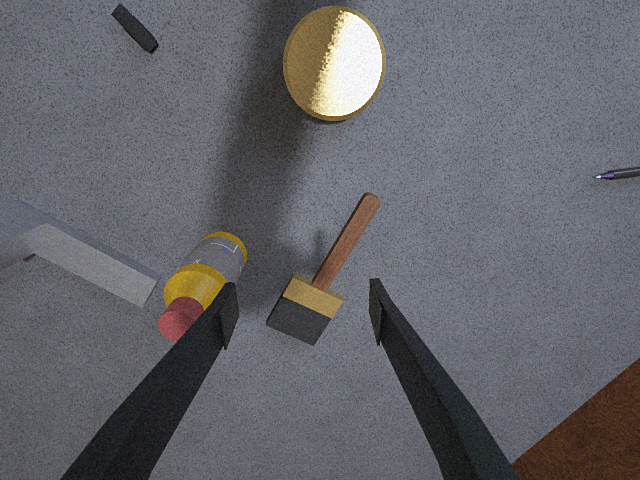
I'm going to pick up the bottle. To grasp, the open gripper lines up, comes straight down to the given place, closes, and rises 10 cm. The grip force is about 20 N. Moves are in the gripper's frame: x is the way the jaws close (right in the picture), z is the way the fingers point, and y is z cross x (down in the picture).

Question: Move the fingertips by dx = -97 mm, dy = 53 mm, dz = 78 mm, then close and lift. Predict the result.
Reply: It's held firmly, and lifts cleanly.

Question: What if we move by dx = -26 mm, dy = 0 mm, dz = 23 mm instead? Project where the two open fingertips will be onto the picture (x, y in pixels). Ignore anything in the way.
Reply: (202, 279) and (320, 276)

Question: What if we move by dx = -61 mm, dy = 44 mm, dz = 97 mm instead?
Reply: (195, 286) and (279, 283)

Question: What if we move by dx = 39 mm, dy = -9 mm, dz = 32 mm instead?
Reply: (310, 257) and (425, 254)

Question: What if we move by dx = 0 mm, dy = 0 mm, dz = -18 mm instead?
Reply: (229, 318) and (374, 314)

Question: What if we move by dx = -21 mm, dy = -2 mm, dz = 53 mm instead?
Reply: (223, 256) and (327, 253)

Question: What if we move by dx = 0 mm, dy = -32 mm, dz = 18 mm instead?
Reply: (237, 230) and (366, 227)

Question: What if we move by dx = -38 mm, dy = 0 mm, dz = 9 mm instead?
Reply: (173, 292) and (299, 288)

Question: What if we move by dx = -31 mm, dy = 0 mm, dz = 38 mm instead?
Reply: (202, 268) and (312, 265)
